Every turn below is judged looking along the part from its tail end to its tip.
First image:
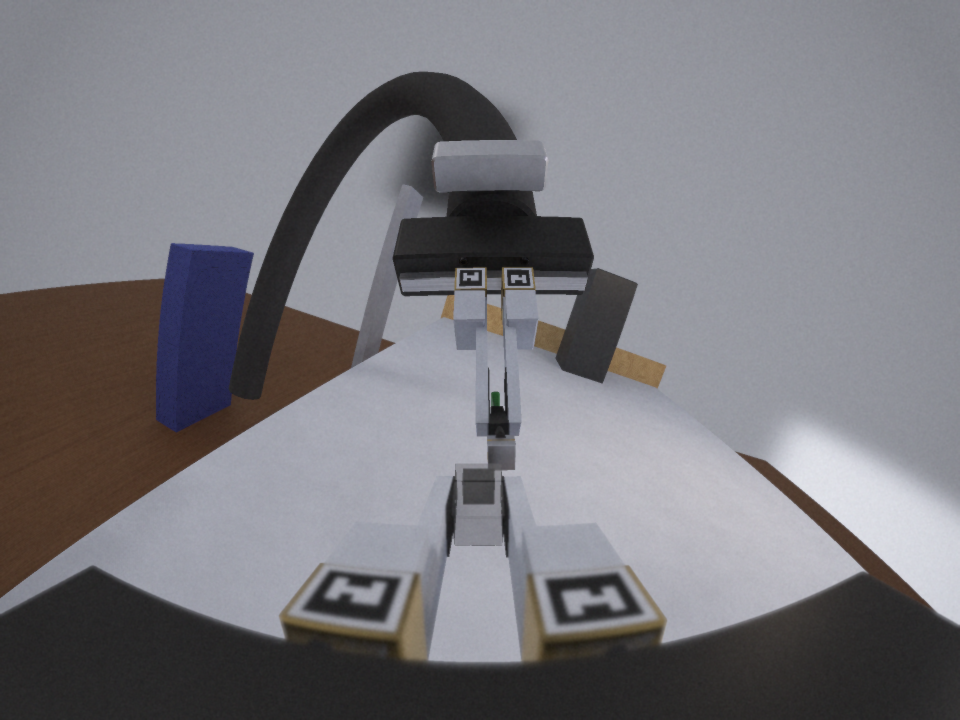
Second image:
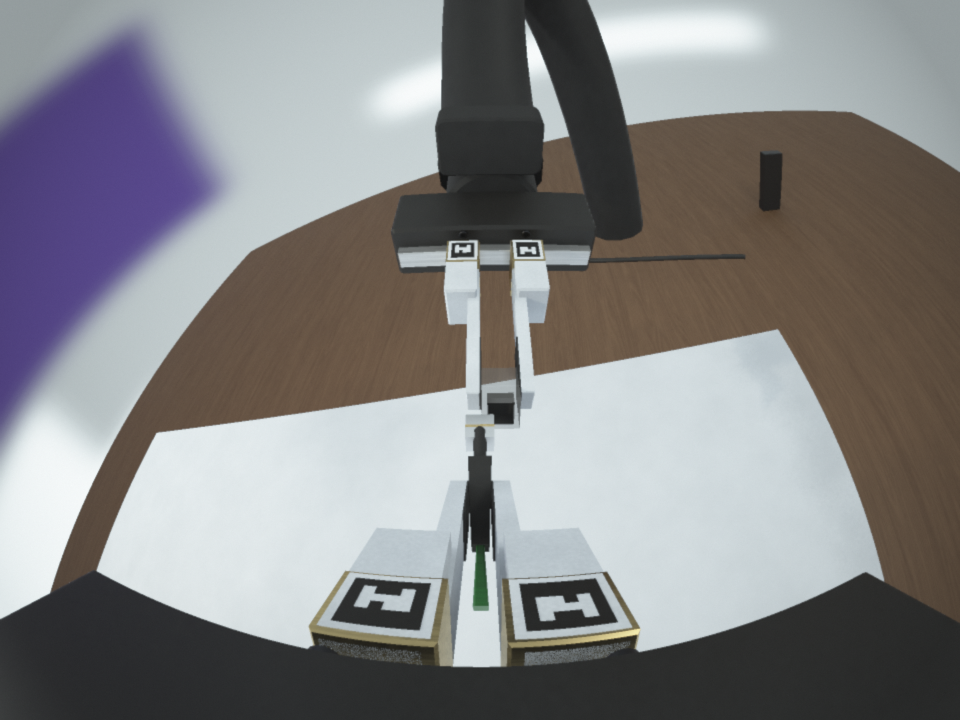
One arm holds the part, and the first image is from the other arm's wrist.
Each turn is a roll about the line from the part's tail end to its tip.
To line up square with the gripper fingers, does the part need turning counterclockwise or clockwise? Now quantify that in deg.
0°

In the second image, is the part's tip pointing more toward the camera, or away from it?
Away
